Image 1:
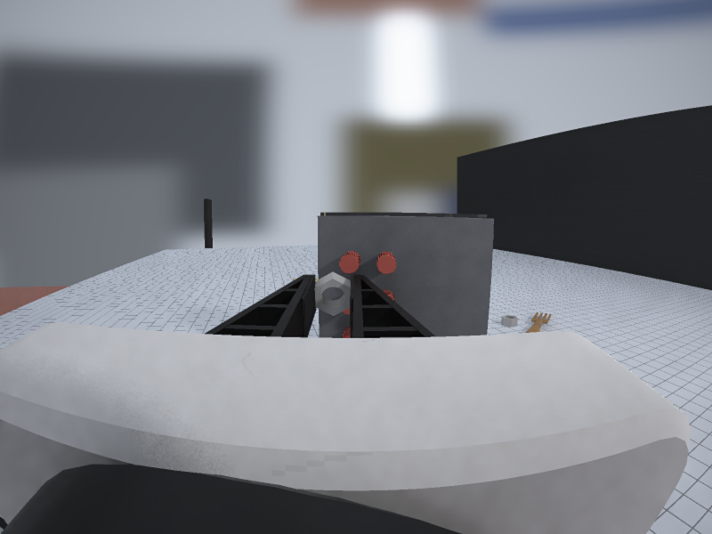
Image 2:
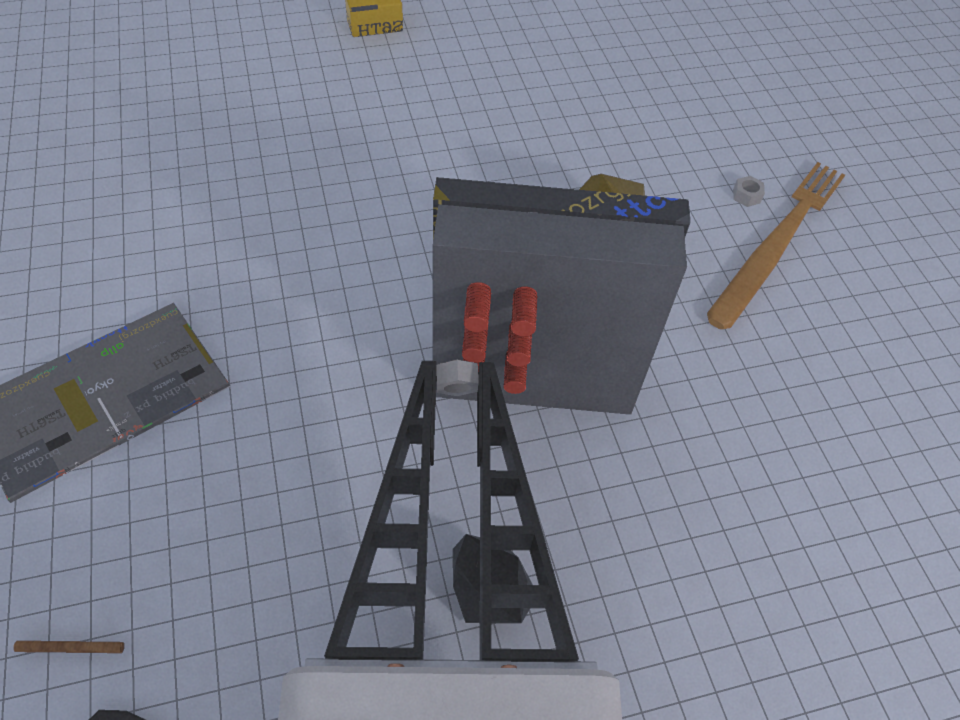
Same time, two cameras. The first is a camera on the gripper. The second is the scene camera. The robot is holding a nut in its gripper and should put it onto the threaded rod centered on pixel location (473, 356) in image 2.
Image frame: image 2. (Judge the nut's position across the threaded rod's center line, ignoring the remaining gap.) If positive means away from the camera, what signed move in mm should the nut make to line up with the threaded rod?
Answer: +10.8 mm
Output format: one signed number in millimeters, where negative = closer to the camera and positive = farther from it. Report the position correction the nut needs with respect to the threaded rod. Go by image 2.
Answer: 10.8
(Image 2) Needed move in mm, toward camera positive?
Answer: -10.8 mm
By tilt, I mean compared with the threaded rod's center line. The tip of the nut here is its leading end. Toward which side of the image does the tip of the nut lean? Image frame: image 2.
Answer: Left
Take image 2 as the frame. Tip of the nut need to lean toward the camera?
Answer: No
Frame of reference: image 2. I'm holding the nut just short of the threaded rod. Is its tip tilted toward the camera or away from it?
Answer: Toward the camera.
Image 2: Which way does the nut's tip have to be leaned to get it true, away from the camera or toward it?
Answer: Away
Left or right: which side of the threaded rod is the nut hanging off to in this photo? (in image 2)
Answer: left
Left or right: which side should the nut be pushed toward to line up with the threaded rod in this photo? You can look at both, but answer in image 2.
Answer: right
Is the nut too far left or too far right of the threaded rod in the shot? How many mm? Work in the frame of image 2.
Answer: Left, 6.2 mm
